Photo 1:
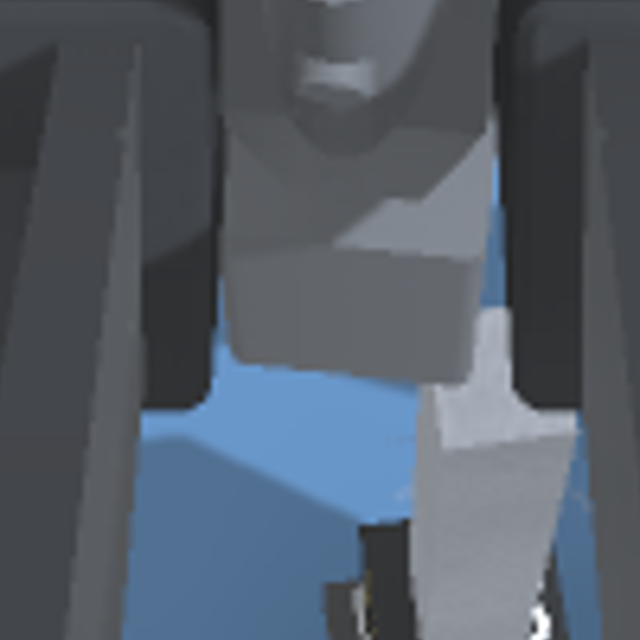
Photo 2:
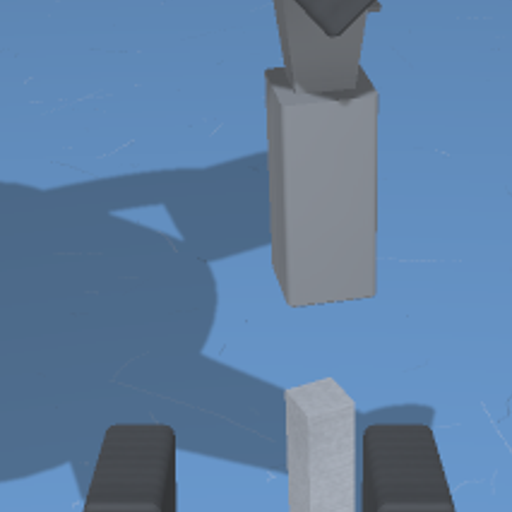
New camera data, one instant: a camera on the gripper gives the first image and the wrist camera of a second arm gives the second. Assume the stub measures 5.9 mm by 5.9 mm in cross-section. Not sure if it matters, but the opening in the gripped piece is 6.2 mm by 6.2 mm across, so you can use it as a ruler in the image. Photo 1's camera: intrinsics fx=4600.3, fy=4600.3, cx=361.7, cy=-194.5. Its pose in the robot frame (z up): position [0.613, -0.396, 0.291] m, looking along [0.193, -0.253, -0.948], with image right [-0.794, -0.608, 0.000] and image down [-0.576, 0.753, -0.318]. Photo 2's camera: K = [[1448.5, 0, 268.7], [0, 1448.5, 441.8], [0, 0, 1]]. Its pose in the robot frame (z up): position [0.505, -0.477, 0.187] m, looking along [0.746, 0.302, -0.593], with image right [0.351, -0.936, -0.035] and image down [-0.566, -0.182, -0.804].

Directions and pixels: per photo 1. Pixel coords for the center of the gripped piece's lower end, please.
[361, 258]

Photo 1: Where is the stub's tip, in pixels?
[500, 374]

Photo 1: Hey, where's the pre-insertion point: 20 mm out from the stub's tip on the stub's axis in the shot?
[514, 271]

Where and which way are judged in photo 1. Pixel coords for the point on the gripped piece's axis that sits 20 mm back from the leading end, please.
[361, 136]

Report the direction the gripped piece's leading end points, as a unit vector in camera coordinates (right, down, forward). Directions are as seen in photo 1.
[0.00, 0.32, 0.95]

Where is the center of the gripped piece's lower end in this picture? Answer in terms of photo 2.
[323, 281]

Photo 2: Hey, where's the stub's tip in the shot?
[319, 396]

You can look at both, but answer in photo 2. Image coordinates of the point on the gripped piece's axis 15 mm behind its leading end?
[321, 158]

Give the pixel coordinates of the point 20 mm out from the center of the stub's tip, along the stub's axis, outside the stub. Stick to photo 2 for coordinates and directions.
[317, 239]

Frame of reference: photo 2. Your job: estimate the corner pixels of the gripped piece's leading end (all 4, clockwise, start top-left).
[271, 265], [356, 254], [377, 298], [288, 309]

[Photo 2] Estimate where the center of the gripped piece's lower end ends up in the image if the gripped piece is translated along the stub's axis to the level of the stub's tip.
[324, 364]

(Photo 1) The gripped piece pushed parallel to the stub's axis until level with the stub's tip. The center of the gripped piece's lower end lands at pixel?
[361, 315]

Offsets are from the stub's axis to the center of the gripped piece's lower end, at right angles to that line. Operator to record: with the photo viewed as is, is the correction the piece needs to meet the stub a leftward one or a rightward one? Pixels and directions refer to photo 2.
Leftward

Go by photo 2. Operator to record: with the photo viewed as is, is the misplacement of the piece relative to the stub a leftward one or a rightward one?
Rightward

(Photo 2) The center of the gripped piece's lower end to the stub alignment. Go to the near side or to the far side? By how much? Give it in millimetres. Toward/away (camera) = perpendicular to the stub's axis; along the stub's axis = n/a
6.5 mm to the near side

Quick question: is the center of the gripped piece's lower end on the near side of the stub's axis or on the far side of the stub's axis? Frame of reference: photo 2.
Far side

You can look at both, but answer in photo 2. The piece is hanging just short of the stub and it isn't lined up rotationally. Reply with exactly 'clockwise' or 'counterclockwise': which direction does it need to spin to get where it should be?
counterclockwise

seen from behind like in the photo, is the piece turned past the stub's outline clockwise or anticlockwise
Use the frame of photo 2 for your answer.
clockwise

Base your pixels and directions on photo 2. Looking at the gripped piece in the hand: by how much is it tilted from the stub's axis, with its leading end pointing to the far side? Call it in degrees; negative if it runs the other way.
0
